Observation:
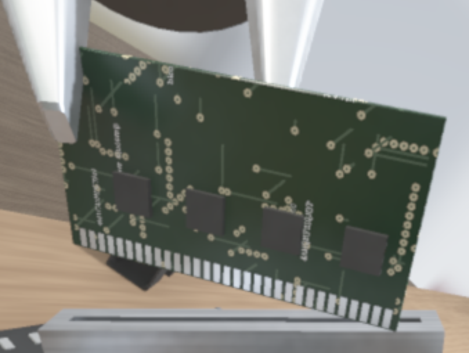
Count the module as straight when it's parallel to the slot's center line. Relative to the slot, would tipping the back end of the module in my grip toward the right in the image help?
No

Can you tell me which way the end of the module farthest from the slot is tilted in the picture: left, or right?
Right

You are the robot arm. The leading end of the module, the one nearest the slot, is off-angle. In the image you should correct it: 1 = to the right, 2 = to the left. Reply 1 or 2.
1

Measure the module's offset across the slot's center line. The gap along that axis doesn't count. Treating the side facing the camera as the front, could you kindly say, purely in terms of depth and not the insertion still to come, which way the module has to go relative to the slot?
Toward the front

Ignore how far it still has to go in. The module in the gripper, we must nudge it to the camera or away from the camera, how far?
To the camera, 2.7 mm.

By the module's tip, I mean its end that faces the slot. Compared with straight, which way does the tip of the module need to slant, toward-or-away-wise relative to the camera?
Toward the camera

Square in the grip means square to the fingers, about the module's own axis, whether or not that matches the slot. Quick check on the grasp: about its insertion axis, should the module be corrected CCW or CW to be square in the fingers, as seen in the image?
CCW

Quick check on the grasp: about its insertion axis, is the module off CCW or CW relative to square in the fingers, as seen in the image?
CW

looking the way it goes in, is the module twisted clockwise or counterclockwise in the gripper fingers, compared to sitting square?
clockwise

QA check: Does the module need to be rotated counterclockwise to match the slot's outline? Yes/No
Yes

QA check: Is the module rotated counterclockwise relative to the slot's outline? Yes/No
No

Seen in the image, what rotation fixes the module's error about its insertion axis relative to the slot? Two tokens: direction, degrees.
anticlockwise 16

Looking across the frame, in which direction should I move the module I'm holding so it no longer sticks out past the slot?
To the right.
